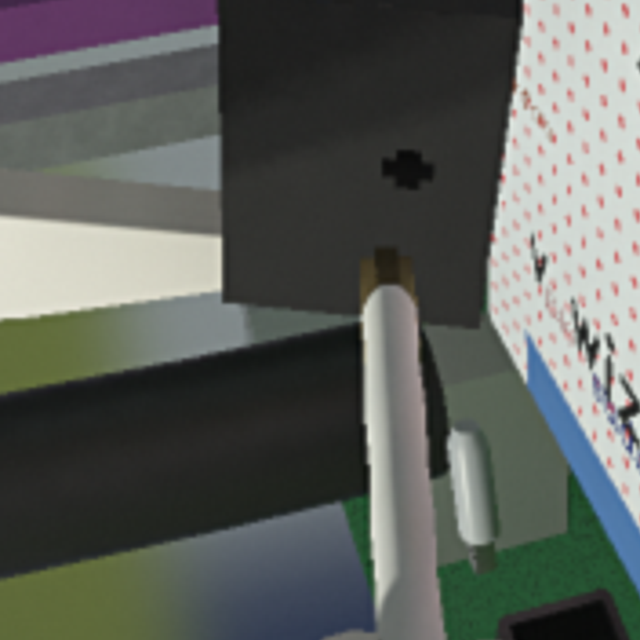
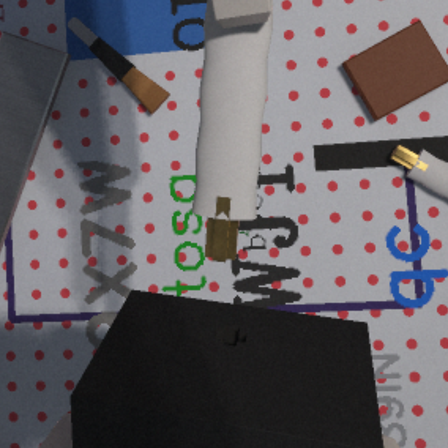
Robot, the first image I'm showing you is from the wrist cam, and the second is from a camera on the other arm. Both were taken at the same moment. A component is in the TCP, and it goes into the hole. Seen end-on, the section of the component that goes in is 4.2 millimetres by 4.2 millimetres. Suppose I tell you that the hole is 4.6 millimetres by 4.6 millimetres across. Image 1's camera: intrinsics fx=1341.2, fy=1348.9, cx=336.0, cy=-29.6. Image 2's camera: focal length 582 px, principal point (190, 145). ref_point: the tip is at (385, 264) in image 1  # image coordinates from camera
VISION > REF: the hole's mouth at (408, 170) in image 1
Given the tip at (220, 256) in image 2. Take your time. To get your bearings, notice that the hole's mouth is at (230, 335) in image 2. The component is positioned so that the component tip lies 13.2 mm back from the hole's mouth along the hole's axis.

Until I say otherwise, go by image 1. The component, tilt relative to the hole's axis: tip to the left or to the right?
left
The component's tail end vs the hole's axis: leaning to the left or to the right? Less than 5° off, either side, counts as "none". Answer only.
right
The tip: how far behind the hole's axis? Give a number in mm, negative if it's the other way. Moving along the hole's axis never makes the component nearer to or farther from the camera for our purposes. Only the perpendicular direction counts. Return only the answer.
-1.8
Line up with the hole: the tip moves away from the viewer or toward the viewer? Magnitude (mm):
away, 1.8 mm
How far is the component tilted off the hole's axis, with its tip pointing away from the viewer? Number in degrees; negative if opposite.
-0.6
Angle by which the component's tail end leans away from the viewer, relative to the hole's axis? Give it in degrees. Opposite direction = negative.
0.6
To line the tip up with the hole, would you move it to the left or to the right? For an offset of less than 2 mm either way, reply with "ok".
ok
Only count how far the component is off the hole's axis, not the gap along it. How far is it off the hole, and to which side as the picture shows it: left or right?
1.2 mm to the left
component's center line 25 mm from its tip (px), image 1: (404, 557)
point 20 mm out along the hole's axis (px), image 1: (392, 349)
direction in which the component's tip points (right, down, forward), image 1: [-0.02, -0.58, 0.82]
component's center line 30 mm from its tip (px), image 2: (237, 34)
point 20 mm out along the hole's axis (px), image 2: (237, 208)
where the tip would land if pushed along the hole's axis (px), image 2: (216, 338)
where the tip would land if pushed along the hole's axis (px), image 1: (396, 153)
